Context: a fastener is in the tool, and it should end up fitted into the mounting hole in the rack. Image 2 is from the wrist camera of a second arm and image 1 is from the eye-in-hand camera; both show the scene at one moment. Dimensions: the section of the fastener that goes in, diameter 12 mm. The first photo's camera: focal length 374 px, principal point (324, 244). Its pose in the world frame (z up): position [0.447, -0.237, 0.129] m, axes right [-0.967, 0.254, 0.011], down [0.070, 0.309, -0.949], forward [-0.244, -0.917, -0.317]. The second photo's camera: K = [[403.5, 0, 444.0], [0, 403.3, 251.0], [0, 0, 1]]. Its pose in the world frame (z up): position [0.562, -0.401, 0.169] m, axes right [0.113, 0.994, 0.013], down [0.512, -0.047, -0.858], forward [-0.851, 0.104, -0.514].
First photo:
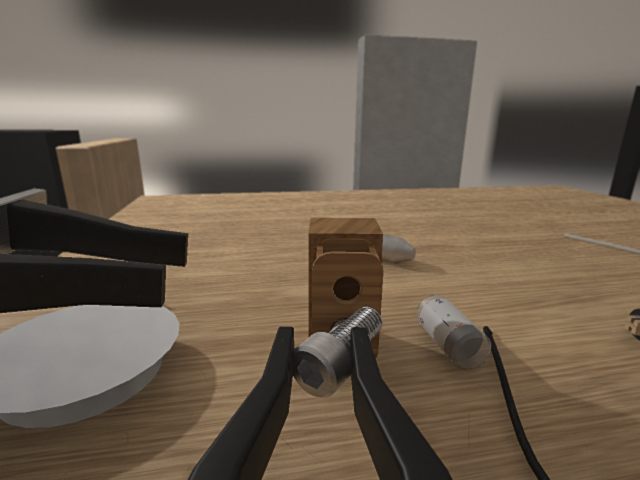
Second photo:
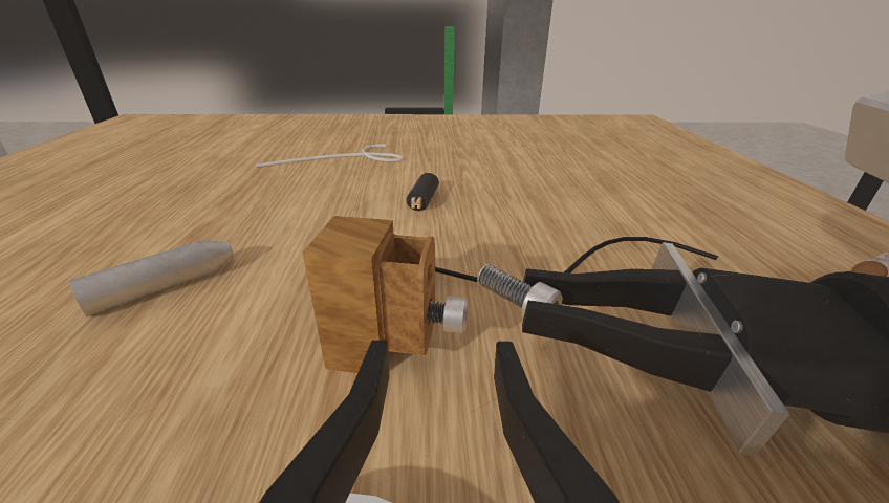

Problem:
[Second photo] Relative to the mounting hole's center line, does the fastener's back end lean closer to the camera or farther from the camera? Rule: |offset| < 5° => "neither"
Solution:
Closer

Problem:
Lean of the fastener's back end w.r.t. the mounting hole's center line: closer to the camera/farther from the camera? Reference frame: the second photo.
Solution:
Closer

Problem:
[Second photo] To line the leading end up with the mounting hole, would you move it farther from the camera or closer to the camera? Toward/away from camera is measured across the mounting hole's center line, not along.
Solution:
Closer

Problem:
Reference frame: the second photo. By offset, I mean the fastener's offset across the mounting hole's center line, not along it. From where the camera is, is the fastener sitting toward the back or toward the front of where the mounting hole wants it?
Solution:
back

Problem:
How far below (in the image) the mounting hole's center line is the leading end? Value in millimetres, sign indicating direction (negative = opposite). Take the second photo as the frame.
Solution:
-4.2
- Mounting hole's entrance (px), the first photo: (346, 289)
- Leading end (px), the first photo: (369, 319)
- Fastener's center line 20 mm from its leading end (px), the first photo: (343, 343)
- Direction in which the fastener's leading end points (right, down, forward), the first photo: [0.57, -0.28, 0.77]
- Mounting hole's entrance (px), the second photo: (429, 277)
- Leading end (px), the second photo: (484, 274)
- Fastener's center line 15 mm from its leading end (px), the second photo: (508, 287)
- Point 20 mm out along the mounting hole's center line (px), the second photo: (469, 281)
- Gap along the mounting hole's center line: 26.9 mm
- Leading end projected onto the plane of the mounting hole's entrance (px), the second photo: (432, 269)
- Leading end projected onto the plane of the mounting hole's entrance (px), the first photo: (363, 290)

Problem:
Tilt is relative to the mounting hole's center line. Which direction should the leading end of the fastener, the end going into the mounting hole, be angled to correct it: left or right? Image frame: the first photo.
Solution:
left

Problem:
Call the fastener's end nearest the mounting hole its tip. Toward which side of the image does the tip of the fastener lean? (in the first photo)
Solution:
Right
